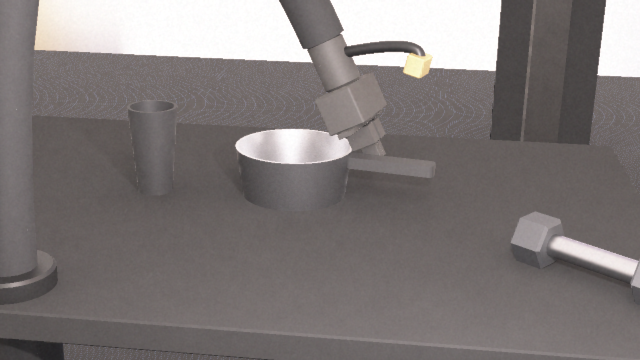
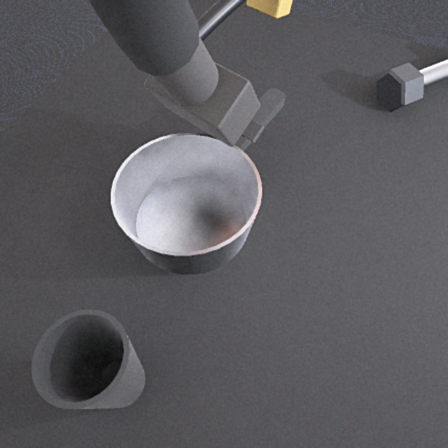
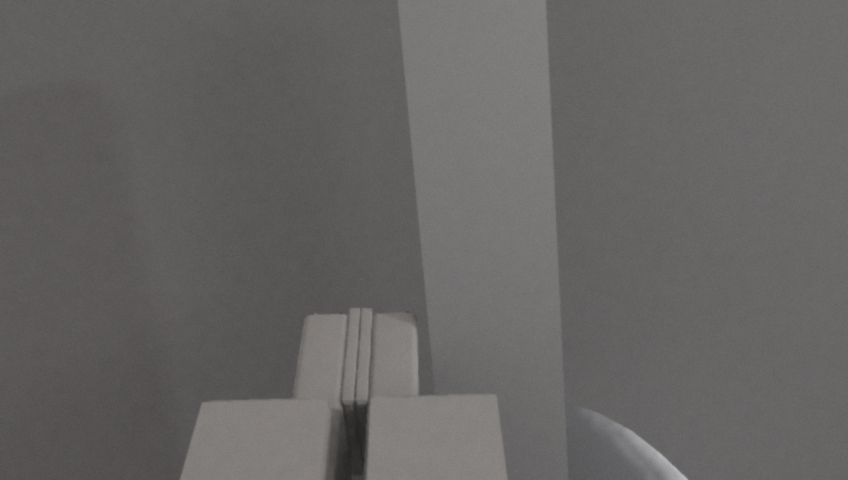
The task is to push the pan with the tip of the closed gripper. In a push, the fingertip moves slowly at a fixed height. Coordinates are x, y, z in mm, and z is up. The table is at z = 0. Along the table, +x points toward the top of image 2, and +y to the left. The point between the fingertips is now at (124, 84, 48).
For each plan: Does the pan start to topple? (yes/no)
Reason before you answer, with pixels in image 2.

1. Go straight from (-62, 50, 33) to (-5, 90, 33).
Center of mass: (193, 205)
Path: (263, 289) to (219, 233)
The push is 33 mm up, and the edge of the base is 61 mm past the center of mass.
Tipping takes table friction over about 1.8, and most tables have less.
Answer: no
